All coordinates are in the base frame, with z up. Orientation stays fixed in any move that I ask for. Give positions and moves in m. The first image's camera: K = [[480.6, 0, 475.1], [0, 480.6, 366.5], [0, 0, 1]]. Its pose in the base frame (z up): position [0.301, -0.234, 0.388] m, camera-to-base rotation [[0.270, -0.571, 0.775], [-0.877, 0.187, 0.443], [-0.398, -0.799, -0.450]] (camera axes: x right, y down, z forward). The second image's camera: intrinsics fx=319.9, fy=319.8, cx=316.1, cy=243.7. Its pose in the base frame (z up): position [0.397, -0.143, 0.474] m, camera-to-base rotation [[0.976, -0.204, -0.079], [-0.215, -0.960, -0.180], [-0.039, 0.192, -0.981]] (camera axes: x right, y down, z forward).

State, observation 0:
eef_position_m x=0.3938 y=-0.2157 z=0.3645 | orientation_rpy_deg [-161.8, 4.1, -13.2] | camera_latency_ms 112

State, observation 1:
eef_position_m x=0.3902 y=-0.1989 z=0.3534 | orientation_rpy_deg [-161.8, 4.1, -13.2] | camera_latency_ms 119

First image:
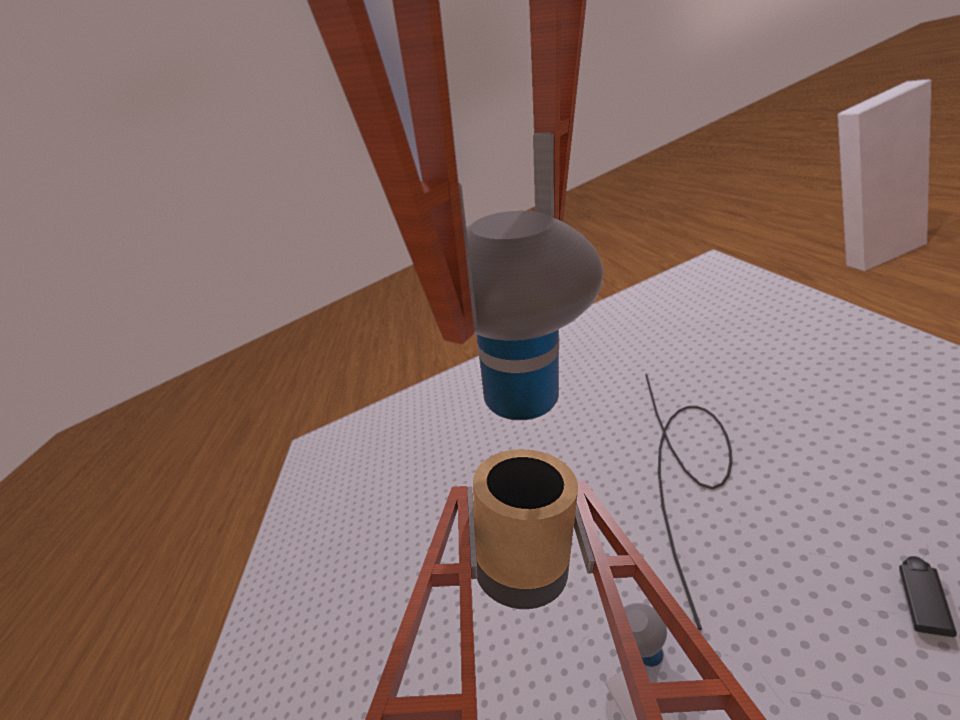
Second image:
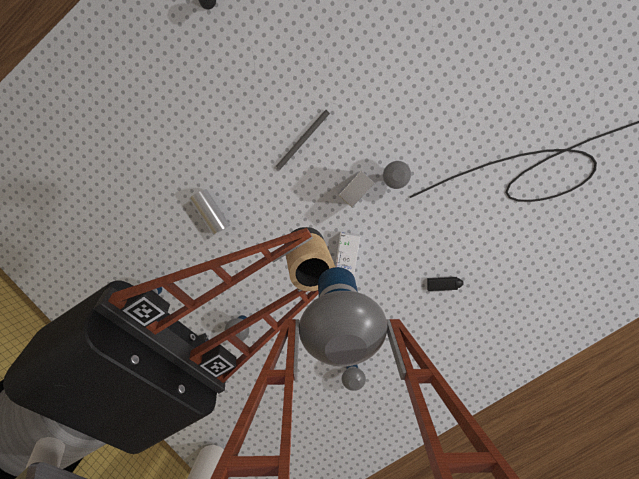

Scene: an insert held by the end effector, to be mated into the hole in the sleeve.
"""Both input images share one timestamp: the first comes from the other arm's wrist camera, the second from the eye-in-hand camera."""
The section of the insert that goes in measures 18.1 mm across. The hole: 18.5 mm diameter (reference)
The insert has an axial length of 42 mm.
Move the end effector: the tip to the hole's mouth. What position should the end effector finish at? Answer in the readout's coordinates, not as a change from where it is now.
x=0.3781 y=-0.1964 z=0.3375

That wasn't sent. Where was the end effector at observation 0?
x=0.3938 y=-0.2157 z=0.3645
